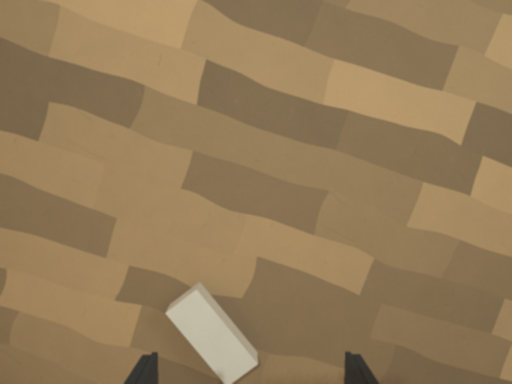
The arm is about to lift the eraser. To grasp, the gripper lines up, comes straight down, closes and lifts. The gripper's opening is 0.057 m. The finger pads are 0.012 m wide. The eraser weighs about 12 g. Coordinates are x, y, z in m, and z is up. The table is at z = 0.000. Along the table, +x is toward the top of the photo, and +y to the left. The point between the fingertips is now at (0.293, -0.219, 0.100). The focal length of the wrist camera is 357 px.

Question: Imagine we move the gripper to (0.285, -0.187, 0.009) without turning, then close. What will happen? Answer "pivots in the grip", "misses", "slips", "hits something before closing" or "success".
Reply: slips

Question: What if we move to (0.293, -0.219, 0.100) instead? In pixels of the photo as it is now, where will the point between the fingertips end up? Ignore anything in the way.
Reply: (251, 371)
